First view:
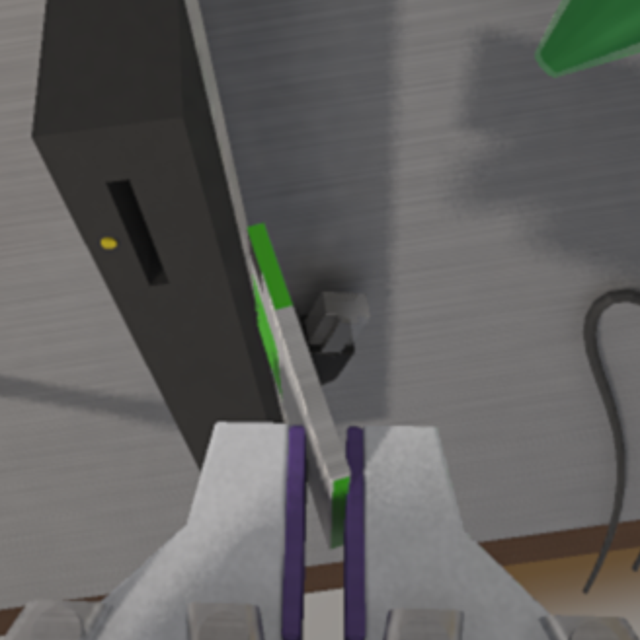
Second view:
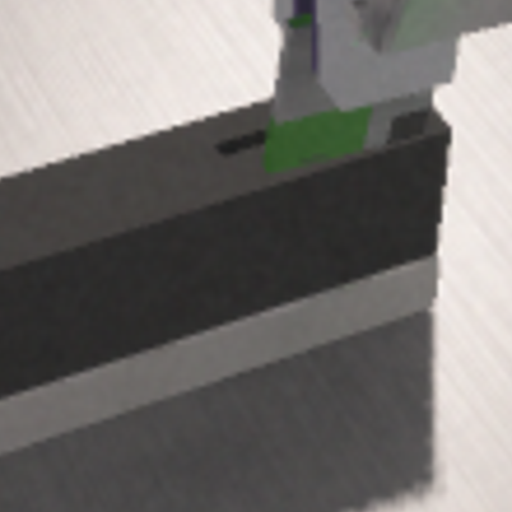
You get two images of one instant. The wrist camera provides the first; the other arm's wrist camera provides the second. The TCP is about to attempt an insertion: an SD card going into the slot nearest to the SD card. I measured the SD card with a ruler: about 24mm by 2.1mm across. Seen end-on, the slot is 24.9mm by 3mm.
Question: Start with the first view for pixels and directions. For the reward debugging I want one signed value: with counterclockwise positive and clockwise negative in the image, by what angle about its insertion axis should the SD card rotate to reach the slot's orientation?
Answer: 3°

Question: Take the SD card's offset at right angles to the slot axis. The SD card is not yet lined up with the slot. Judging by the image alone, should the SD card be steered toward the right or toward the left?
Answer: Toward the left

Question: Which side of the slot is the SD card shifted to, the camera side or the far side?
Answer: The camera side, 3 mm.

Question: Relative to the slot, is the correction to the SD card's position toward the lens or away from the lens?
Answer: Away from the lens

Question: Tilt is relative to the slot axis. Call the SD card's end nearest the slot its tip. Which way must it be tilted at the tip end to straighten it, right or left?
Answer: right

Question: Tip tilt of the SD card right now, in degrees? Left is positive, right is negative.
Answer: +11°

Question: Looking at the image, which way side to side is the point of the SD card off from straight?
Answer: Left
